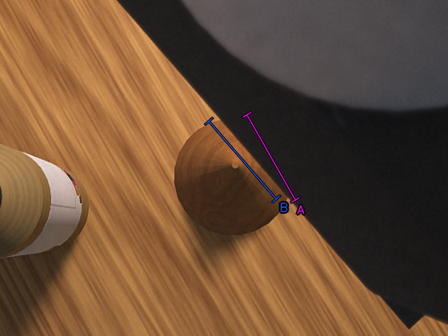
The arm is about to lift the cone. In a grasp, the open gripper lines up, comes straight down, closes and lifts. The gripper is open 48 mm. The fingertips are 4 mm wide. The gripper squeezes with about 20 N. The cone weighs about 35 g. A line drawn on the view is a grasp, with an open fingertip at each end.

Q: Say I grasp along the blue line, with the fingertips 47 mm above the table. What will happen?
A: It slips out as the fingers close.
